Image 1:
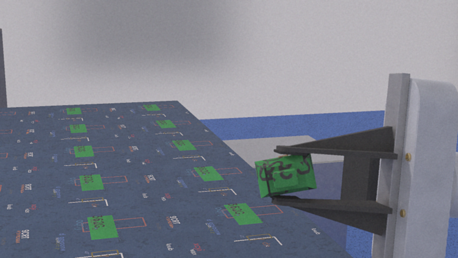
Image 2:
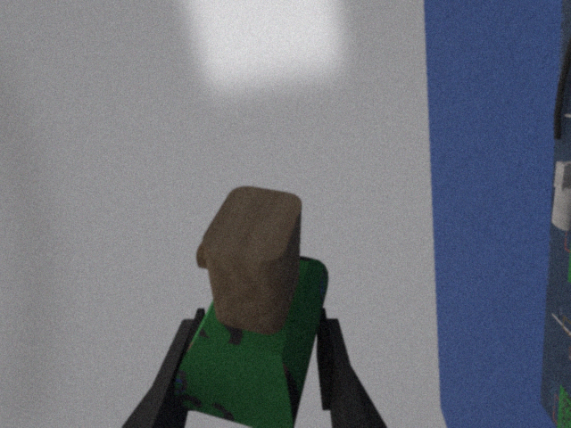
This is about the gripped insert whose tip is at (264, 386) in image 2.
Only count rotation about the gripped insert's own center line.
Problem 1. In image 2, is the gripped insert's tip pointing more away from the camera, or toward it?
Away

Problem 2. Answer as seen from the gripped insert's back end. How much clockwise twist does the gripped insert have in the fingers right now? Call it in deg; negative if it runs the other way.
15.3

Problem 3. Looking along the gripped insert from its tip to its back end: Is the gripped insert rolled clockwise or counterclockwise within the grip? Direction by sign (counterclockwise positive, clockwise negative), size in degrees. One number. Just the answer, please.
15.3

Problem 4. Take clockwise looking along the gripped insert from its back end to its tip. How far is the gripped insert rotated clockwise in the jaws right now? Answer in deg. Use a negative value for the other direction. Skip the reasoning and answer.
15.3

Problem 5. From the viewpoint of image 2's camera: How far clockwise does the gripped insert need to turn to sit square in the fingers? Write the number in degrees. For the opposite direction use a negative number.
-15.3
